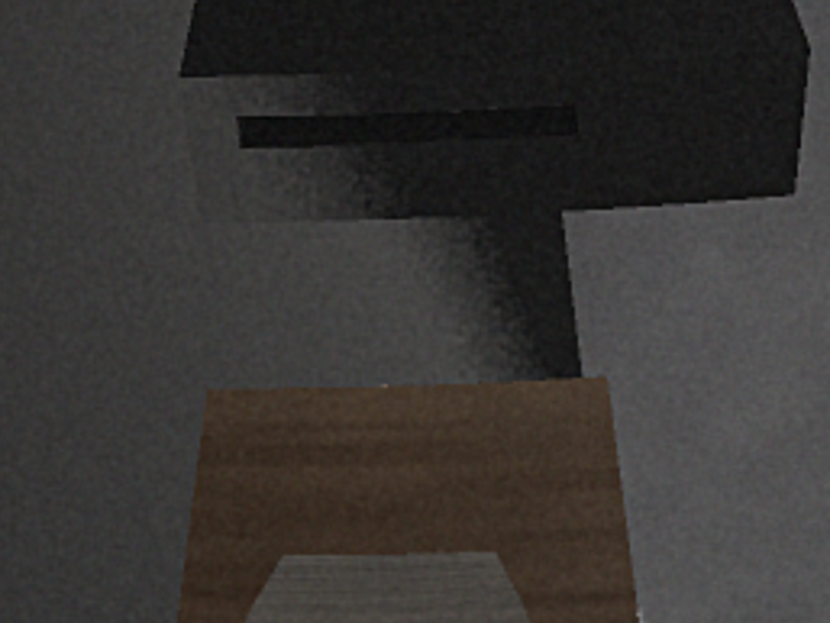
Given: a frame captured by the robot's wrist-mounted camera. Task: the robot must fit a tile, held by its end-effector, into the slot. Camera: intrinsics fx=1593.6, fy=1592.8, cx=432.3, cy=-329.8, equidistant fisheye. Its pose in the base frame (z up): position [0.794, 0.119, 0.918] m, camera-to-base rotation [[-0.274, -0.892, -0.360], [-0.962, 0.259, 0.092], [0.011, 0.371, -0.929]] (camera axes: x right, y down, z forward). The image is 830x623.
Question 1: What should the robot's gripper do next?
It's lined up and straight, so slide it straight in.
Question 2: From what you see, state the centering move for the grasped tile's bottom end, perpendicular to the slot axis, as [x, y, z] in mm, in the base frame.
[0.0, -0.1, 0.0]
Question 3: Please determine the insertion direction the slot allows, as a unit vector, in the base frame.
[0.00, 0.00, -1.00]
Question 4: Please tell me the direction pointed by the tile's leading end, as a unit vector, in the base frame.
[0.00, 0.00, -1.00]
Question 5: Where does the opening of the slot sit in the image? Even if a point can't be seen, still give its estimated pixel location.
(408,128)
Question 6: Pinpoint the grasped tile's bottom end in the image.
(407,394)
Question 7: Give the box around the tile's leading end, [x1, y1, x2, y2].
[207, 374, 607, 405]
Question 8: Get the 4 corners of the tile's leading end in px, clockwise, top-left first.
(207,386), (607,374), (606,394), (211,405)
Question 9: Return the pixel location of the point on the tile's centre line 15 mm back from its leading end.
(407,522)
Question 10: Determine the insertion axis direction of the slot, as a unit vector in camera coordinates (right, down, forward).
[-0.01, -0.37, 0.93]
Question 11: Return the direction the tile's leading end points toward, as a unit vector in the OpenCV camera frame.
[-0.01, -0.37, 0.93]
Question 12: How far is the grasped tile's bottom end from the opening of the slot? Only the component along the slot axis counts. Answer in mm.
39.5 mm
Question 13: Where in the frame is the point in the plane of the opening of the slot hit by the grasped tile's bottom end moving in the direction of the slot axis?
(407,129)
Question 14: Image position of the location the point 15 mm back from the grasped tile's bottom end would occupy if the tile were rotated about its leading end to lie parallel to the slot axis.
(407,522)
